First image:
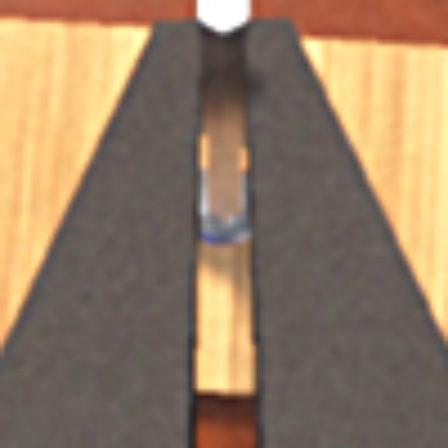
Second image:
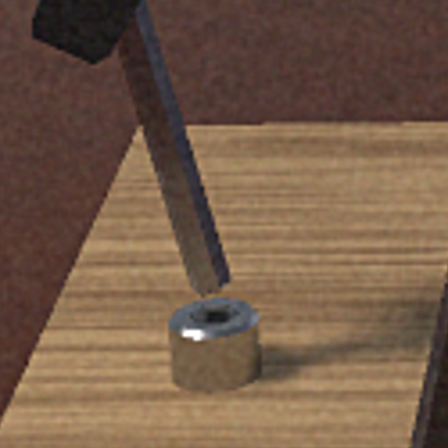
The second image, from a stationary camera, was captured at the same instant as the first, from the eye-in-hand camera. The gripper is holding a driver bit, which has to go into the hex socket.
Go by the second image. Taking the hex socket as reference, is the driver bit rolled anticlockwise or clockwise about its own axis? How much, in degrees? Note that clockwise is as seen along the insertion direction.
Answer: Can't tell exactly from this view: probably between 17 degrees clockwise and 11 degrees anticlockwise. I'd look again from closer, or from another side.

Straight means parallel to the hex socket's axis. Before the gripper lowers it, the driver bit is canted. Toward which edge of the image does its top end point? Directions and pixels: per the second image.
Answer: Left

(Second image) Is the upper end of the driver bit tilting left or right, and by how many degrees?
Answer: Left, 13 degrees

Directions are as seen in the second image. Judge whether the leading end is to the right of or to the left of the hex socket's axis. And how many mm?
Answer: 0.0 mm

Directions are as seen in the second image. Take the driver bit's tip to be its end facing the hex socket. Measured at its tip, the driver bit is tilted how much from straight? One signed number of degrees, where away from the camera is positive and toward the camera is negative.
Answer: +2°

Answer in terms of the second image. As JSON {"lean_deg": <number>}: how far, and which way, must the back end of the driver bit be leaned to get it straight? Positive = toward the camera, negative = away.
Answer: {"lean_deg": -2}
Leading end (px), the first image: (224, 202)
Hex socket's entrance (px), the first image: (223, 203)
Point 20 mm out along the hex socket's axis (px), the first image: (240, 195)
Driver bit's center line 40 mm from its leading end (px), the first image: (223, 24)
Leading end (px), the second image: (212, 286)
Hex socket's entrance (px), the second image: (213, 314)
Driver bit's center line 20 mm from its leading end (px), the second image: (139, 49)
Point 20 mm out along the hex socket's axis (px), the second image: (201, 63)
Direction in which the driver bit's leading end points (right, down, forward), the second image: [0.24, 0.94, 0.25]
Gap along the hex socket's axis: 2.3 mm
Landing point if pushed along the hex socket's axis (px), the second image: (213, 314)
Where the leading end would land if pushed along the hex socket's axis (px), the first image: (222, 203)

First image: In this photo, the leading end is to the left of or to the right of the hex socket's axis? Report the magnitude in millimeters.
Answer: Left, 0.1 mm
